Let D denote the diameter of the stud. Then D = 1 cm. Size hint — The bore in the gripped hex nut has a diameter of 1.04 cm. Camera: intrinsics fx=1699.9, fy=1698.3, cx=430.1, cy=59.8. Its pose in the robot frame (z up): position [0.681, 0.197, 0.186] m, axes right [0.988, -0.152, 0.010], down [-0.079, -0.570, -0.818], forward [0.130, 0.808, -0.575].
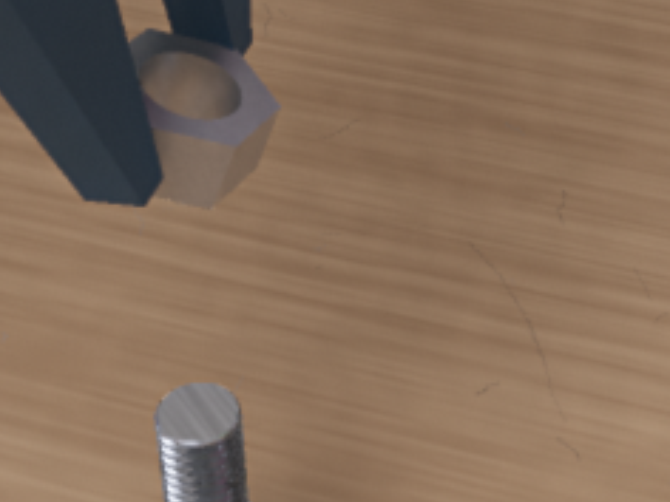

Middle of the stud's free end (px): x=197, y=411
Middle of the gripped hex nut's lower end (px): x=168, y=150
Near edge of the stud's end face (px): x=201, y=443
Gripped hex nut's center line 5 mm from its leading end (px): x=181, y=112
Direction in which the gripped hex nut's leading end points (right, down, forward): [-0.35, 0.78, 0.53]
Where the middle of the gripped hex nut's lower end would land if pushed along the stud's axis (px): x=193, y=406

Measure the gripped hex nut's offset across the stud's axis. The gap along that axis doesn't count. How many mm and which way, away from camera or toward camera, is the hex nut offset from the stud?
0.9 mm away from the camera.

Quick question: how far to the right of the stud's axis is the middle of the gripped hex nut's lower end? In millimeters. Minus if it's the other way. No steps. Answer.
-0.4

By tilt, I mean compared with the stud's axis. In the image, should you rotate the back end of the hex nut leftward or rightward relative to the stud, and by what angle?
Leftward, 20°

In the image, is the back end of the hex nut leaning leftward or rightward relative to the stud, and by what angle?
Rightward, 20°

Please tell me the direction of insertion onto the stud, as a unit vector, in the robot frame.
[0.00, 0.00, -1.00]

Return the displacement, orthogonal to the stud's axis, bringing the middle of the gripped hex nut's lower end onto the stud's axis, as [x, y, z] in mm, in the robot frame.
[0.4, -0.8, 0.0]
